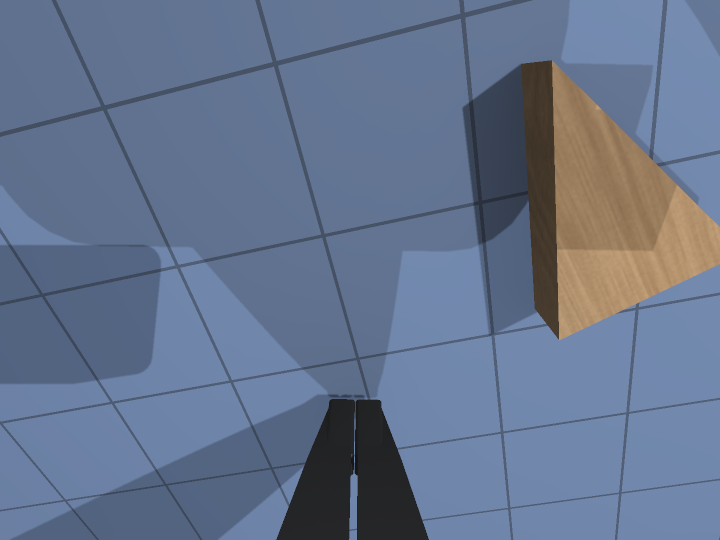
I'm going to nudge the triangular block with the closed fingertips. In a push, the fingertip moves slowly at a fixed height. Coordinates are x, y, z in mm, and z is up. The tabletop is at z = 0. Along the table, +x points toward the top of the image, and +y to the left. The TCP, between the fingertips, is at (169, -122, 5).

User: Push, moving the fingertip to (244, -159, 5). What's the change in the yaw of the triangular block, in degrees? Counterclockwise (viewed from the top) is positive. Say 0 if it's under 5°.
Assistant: -25

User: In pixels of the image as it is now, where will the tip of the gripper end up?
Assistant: (563, 90)

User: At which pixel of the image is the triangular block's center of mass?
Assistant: (601, 221)
